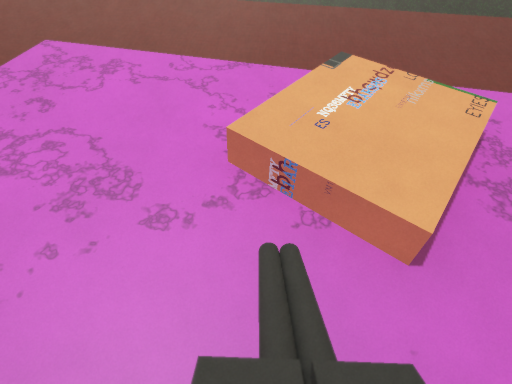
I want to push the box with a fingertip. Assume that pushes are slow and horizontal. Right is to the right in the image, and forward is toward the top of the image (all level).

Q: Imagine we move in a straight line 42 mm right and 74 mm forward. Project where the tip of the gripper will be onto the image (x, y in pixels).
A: (348, 138)

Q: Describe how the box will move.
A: It slides along with almost no turn.
